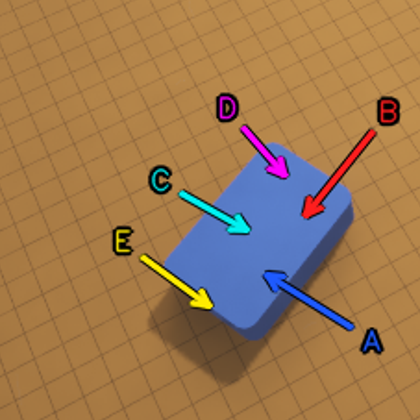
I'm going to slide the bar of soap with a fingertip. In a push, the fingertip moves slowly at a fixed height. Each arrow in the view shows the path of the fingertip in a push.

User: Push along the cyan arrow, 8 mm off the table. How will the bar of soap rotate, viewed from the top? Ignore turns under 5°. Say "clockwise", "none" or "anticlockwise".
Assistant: none

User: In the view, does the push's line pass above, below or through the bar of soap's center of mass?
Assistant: Through it
